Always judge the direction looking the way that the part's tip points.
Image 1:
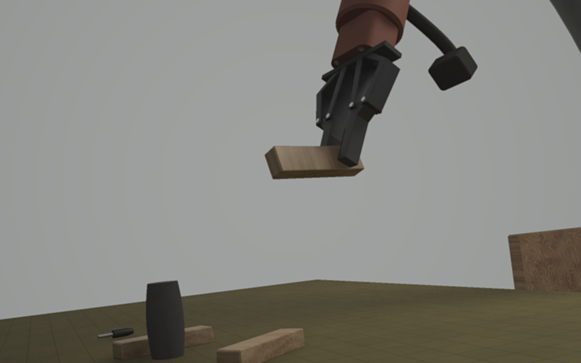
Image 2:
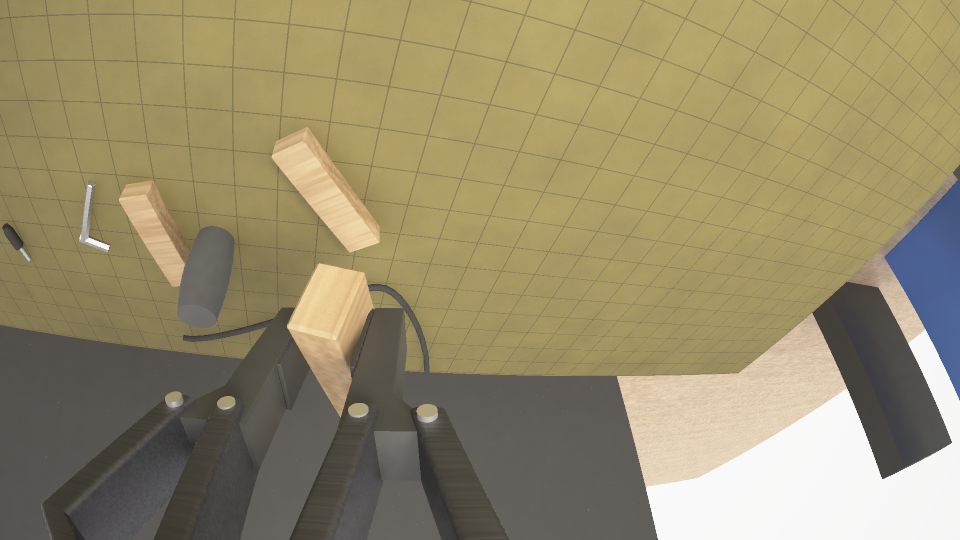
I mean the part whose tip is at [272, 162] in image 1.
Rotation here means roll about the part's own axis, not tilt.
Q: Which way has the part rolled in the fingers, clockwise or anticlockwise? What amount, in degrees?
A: Clockwise, 14°
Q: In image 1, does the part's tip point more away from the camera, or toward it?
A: Toward
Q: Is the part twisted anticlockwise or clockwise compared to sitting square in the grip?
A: Clockwise
